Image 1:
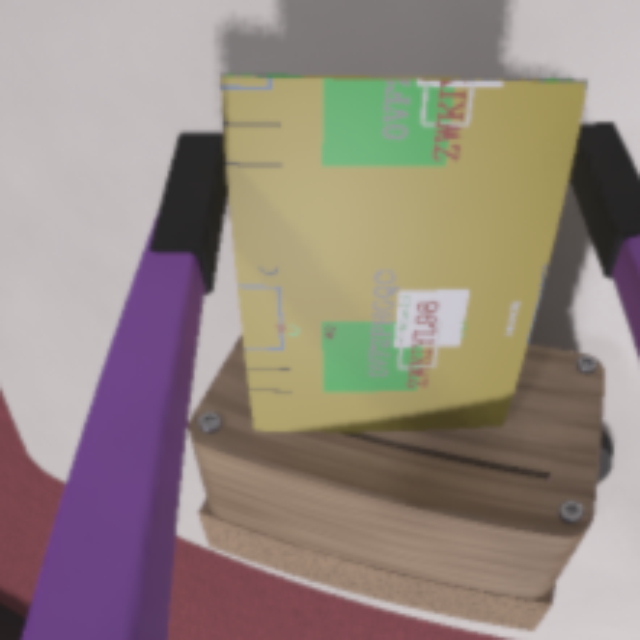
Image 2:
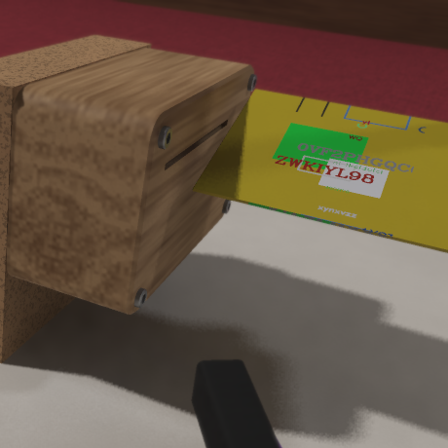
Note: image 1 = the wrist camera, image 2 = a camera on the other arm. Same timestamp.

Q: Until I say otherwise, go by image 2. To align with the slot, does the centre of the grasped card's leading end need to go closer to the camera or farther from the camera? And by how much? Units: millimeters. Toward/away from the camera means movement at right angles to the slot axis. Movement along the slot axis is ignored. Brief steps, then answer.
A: Image 2: leading end at (226, 135), slot at (199, 142)
Image 1: leading end at (380, 430), slot at (426, 451)
Let g be the gap along the axis, d the offset away from image 2's camera, and s the offset downward in image 2
s ≈ -3.1 mm
In image 2 it looks 6.8 mm out along the axis: 0.97 g + 0.26 d = 6.8
In image 1 it looks -10.5 mm across the axis (right is positive): -0.93 d + 0.36 s = -10.5
Solving: g = 4.3 mm, d = 10.1 mm
Answer: Closer, 10.1 mm
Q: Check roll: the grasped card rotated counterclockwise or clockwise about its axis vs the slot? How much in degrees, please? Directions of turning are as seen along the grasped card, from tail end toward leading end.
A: Counterclockwise, 19°
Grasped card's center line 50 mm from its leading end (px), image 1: (394, 265)
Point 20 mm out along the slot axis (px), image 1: (435, 399)
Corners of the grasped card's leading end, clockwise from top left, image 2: (253, 91), (253, 93), (194, 187), (194, 185)
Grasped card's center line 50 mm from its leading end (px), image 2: (413, 174)
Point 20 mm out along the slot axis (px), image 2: (271, 157)
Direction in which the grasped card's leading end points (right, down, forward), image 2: [-0.88, -0.29, 0.38]
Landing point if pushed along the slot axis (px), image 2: (211, 132)
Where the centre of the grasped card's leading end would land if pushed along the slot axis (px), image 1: (379, 441)
